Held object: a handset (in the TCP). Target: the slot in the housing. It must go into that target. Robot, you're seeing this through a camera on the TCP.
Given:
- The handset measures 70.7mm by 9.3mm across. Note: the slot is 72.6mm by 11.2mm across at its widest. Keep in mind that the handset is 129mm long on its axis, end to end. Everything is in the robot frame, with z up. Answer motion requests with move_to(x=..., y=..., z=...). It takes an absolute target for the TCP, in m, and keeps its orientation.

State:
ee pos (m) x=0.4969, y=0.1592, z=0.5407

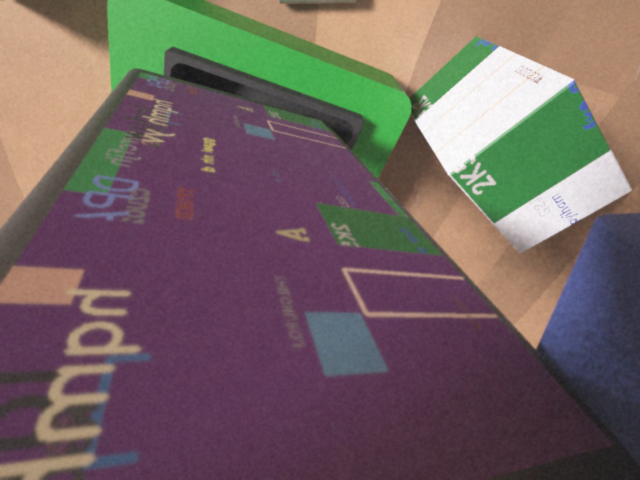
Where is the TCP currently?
x=0.4969, y=0.1592, z=0.5407

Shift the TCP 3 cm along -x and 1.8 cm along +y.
move_to(x=0.4669, y=0.1772, z=0.5407)
